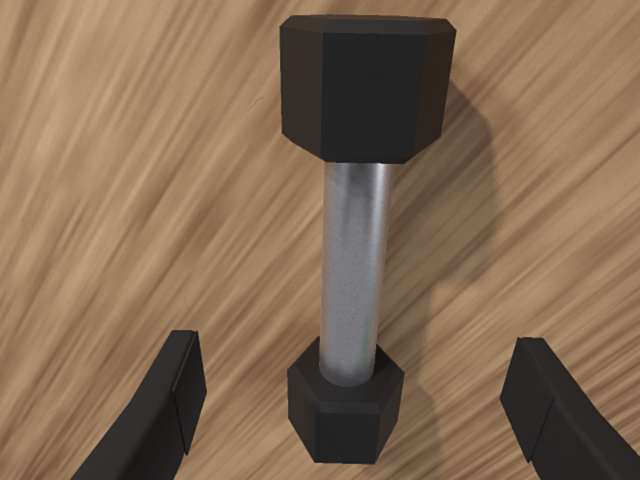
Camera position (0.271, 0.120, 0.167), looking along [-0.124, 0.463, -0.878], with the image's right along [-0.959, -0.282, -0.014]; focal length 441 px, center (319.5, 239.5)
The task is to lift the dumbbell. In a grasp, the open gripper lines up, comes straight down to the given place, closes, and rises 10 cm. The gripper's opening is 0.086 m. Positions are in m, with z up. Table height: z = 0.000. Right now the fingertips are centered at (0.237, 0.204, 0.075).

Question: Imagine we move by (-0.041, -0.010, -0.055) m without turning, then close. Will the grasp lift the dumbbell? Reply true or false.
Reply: false
